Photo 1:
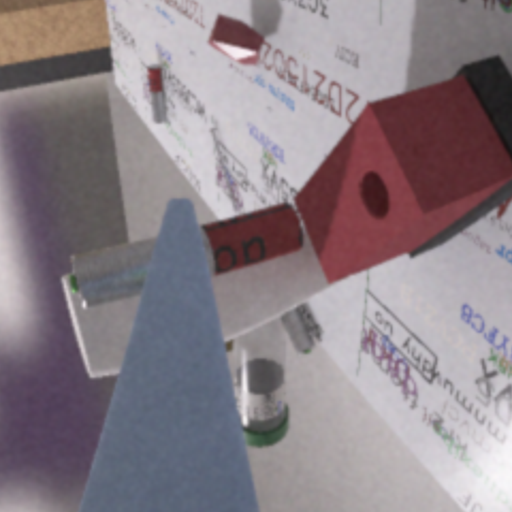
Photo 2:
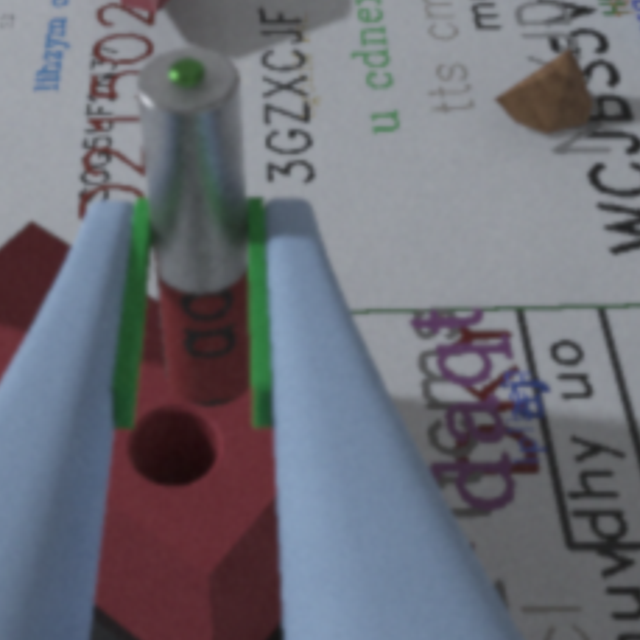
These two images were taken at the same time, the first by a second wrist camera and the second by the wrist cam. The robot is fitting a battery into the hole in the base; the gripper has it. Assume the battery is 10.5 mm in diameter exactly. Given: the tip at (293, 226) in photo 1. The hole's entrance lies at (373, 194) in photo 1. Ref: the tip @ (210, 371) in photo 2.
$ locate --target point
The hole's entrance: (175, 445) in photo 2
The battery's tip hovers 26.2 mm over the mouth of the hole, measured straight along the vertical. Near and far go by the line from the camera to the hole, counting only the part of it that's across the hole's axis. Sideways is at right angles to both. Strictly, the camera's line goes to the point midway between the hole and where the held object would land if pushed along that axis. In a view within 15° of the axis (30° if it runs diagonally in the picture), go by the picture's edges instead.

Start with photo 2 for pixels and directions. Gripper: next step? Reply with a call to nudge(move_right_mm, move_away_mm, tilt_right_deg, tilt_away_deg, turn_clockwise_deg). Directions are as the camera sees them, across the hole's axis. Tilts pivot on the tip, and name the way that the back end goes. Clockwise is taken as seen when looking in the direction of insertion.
nudge(-5.1, 9.2, 1, -2, 0)
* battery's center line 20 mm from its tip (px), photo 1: (199, 252)
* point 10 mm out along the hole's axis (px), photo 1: (337, 206)
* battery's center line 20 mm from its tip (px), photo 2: (201, 248)
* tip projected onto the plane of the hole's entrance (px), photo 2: (218, 505)
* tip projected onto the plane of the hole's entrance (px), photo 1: (397, 190)

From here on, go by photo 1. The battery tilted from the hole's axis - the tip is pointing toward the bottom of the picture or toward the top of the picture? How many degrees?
1° down

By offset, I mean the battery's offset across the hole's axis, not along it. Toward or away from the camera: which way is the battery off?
Toward the camera

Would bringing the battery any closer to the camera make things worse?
Yes
